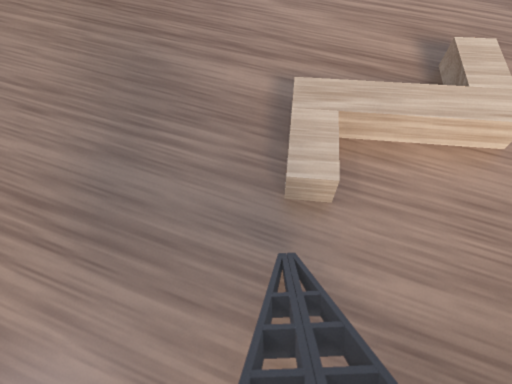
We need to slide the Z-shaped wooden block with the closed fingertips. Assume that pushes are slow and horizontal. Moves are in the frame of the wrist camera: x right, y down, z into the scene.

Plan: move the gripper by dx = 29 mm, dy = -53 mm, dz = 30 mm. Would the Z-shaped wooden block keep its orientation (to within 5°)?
No
